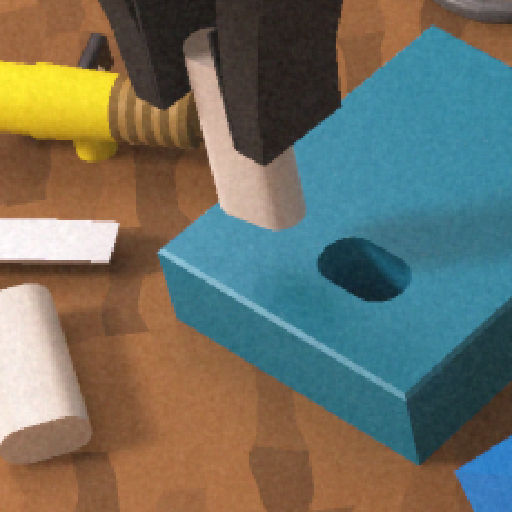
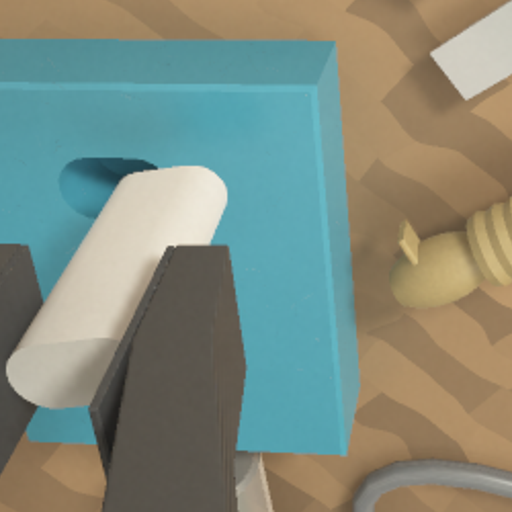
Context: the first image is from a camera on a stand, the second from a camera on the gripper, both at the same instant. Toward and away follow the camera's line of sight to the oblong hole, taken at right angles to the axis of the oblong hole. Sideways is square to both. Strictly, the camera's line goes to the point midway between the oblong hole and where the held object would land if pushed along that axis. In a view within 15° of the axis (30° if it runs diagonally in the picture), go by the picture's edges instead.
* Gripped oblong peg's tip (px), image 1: (263, 205)
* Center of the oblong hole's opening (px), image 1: (364, 269)
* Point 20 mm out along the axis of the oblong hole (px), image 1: (347, 189)
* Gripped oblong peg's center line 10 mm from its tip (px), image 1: (253, 162)
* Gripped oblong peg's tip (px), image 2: (171, 196)
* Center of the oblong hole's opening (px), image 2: (115, 189)
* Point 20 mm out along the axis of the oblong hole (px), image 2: (61, 264)
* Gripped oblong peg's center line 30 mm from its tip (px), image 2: (94, 343)
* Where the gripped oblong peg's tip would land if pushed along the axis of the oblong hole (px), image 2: (199, 150)
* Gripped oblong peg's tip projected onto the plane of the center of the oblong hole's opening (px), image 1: (276, 258)
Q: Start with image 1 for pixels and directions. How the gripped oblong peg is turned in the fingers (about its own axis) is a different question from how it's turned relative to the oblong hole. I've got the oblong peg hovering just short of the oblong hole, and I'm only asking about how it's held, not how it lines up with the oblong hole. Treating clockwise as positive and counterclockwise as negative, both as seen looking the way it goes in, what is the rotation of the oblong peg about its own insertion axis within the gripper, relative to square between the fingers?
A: -9°
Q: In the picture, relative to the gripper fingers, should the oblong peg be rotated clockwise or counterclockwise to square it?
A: It should be rotated clockwise.
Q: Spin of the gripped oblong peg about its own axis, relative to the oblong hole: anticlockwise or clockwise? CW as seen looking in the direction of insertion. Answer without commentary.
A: Anticlockwise
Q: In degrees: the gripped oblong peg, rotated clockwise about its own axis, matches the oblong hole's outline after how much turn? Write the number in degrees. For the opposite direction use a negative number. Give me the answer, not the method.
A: 9
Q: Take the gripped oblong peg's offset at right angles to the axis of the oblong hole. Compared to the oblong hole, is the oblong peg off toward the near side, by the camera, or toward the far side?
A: Toward the far side, 7 mm.
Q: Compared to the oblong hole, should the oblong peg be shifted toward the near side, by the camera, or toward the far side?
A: Toward the near side, 7 mm.
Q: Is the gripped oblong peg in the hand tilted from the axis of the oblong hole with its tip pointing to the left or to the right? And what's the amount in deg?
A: Left, 1 deg
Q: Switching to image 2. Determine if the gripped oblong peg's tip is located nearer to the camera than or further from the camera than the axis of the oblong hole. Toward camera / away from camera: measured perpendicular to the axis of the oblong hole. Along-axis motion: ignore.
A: Nearer
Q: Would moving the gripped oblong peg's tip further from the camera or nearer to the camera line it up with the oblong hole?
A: Further
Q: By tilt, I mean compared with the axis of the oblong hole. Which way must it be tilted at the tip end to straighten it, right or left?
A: right
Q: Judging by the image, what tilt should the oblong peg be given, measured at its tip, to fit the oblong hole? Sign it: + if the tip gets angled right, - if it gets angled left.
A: 2°
